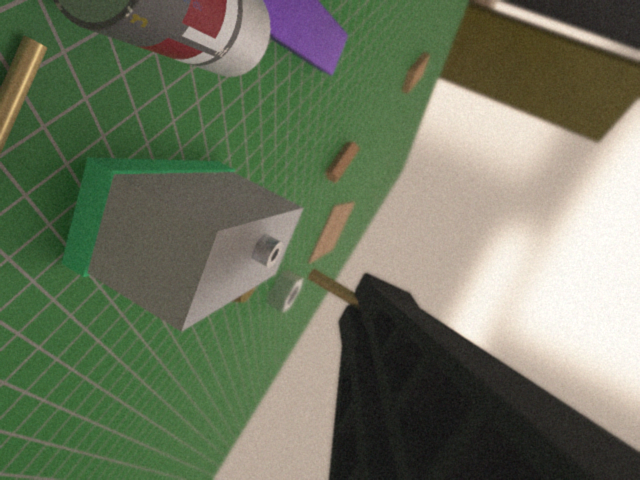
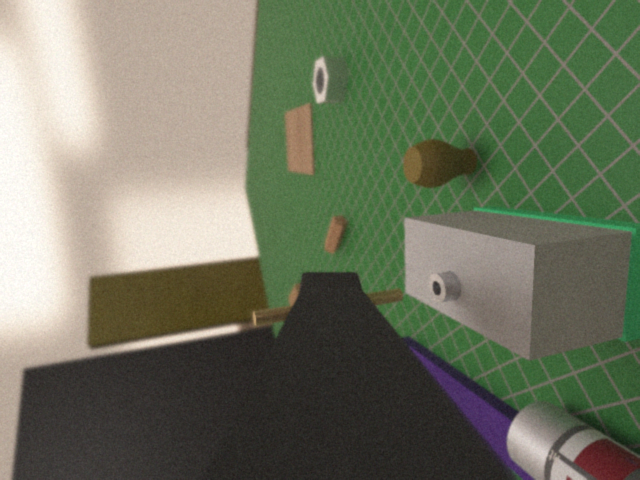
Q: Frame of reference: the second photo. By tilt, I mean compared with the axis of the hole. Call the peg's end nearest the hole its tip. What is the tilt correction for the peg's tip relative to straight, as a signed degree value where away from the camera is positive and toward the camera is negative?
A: -3°
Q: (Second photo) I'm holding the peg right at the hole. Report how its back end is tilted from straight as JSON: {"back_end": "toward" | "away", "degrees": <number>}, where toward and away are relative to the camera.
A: {"back_end": "toward", "degrees": 3}
